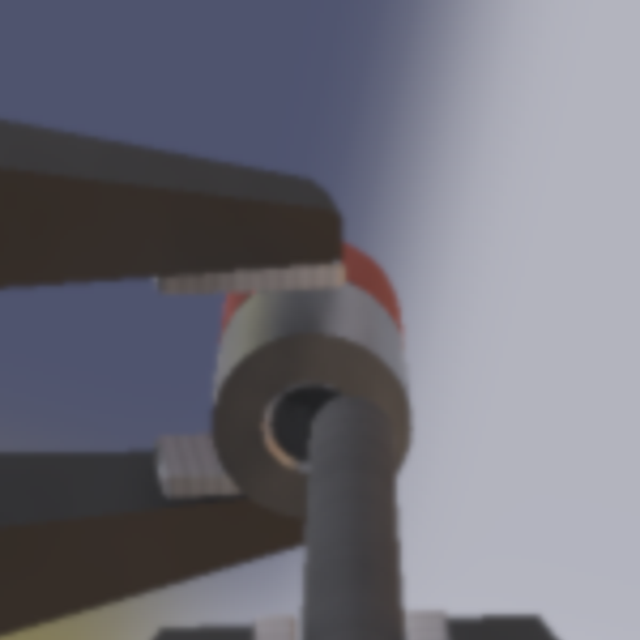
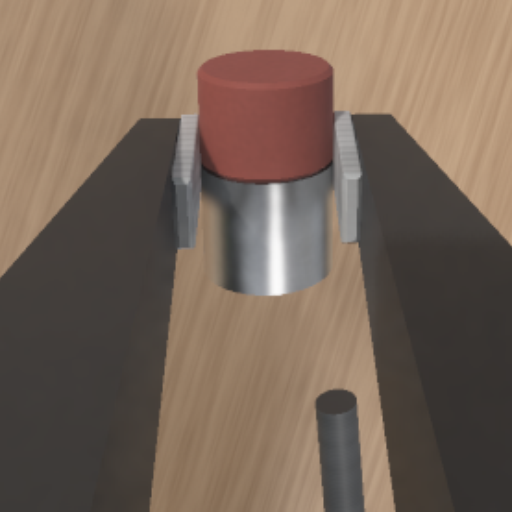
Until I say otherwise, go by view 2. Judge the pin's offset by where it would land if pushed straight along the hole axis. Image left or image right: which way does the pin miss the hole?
Image right

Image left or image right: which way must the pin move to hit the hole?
Image left

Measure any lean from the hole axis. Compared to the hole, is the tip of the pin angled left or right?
Left.

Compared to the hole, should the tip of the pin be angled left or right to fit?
Right.

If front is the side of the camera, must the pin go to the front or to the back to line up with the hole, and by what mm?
To the front, 2.9 mm.
